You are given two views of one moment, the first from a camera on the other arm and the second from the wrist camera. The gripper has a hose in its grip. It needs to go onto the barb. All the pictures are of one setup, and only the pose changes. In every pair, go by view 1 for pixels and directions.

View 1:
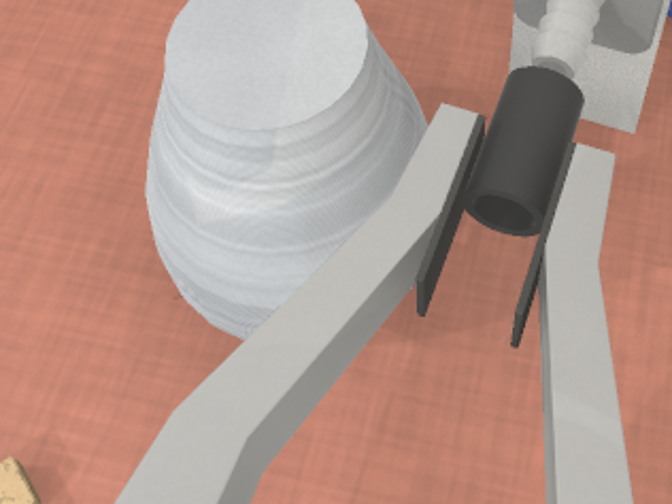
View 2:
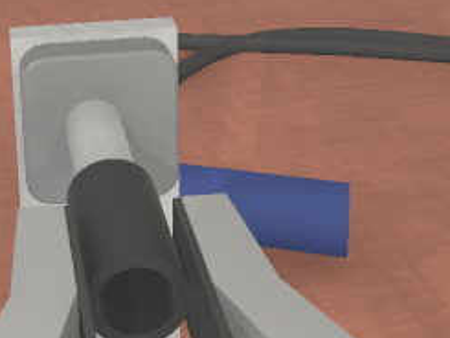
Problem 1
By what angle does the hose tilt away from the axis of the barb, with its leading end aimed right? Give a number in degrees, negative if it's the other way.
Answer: 0
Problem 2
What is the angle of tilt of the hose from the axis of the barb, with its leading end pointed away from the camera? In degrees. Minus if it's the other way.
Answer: 0
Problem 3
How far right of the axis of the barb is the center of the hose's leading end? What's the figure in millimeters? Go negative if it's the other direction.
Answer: 0.0
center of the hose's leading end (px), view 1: [545, 90]
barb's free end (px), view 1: [552, 69]
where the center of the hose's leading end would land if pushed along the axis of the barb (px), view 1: [552, 69]

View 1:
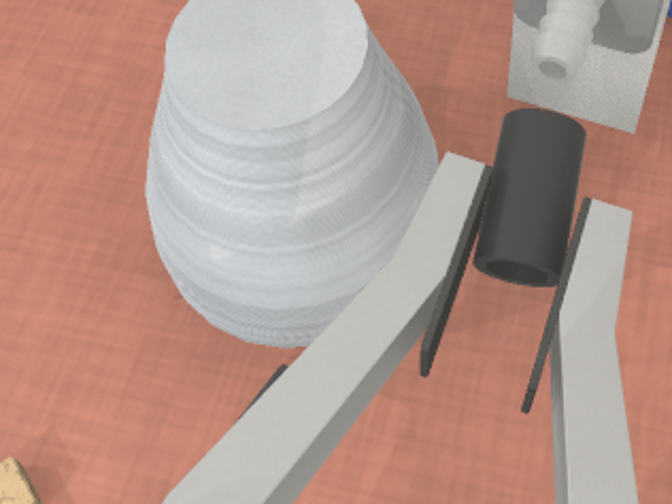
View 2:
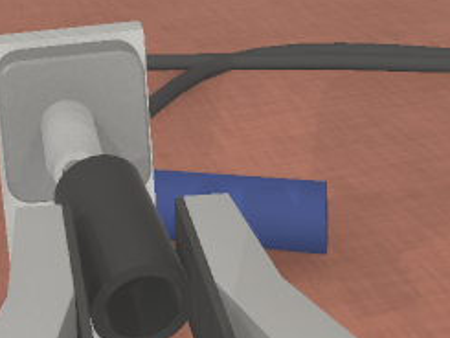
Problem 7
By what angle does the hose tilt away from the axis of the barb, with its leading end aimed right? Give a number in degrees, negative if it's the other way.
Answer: -7
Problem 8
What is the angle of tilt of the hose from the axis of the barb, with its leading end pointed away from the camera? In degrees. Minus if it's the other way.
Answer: -8
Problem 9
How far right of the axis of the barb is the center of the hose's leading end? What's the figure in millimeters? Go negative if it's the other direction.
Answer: +2.0
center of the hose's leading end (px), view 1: [544, 126]
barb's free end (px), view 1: [552, 69]
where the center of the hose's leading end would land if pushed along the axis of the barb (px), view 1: [566, 60]
